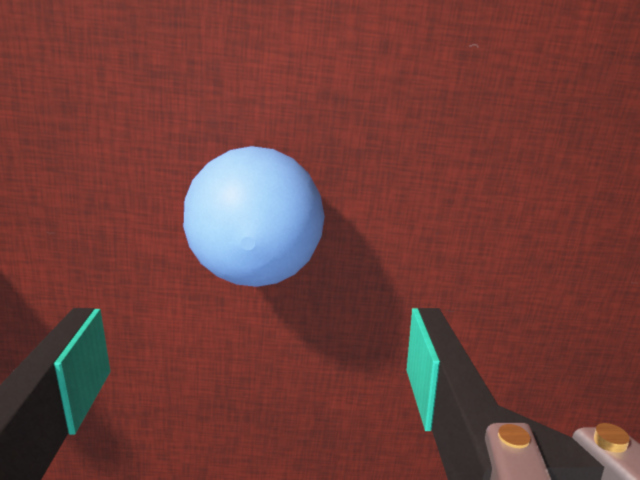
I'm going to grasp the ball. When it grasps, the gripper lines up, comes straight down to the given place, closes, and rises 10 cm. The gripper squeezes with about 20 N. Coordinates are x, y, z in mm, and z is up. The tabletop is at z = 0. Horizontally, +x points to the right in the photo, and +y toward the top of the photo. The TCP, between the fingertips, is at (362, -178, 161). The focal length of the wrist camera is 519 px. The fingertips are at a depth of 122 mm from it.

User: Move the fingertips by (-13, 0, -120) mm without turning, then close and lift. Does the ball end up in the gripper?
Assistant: Yes.

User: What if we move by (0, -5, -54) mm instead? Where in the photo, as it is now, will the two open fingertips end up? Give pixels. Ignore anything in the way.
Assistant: (165, 263) and (377, 263)

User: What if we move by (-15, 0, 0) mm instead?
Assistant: (40, 341) and (345, 340)

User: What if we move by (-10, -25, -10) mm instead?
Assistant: (98, 400) and (360, 398)

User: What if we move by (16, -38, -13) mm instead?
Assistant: (201, 426) and (448, 424)
